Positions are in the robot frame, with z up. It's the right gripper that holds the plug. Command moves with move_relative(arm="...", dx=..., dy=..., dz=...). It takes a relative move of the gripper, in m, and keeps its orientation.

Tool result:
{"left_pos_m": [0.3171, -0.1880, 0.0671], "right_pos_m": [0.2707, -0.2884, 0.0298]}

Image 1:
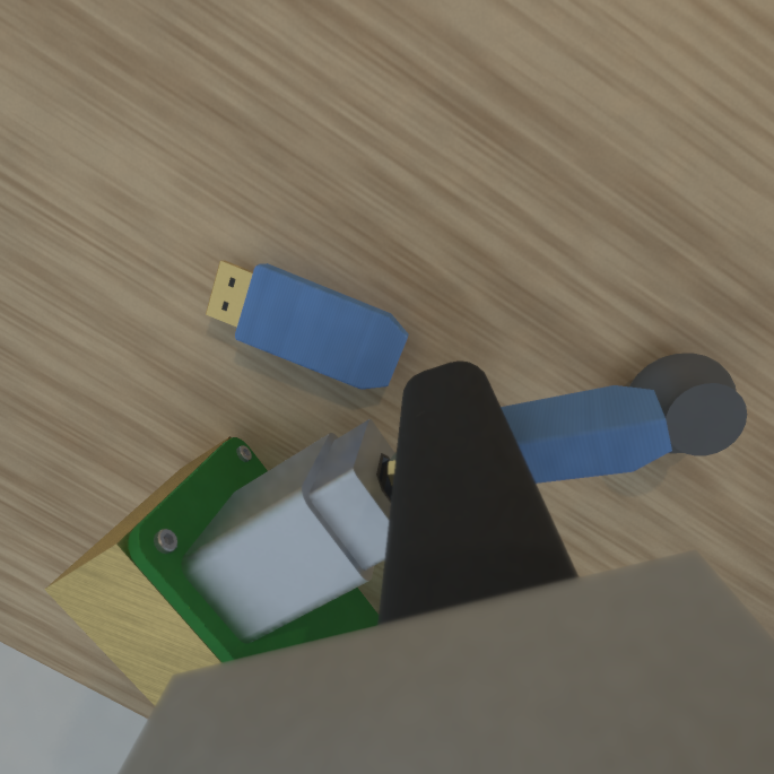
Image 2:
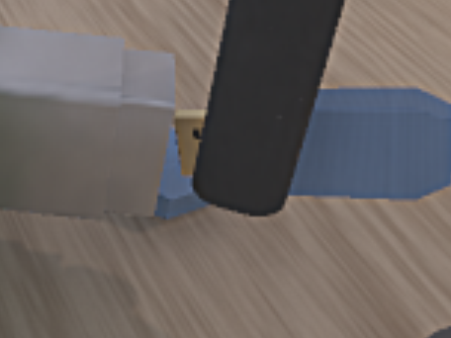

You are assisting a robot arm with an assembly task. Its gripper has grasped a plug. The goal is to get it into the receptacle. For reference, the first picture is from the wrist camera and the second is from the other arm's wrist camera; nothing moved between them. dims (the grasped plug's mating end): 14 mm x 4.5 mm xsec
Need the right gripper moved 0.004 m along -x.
move_relative(arm="right", dx=-0.0040, dy=0.0000, dz=0.0000)
